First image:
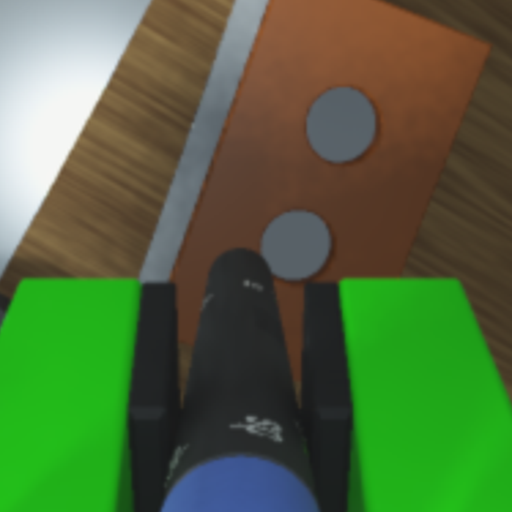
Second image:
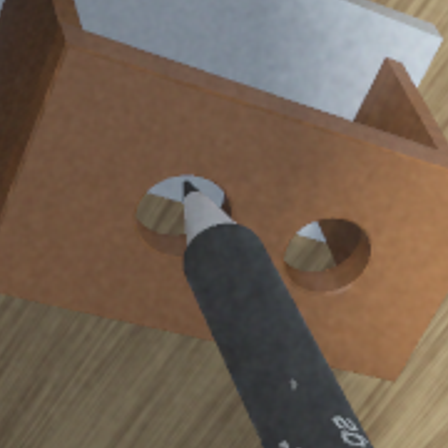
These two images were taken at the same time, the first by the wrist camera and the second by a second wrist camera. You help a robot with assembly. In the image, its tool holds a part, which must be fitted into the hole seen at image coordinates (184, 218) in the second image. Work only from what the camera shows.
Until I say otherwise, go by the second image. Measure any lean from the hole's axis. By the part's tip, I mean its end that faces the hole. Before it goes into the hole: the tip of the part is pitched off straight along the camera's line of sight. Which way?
Away from the lens

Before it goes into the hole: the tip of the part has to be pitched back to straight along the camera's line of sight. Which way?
Toward the lens

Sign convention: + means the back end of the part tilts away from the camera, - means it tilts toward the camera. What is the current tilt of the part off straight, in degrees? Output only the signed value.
-4

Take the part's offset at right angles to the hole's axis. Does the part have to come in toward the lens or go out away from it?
out

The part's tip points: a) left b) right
a

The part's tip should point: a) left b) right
b

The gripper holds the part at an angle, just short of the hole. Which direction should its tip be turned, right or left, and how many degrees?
Right, 4 degrees
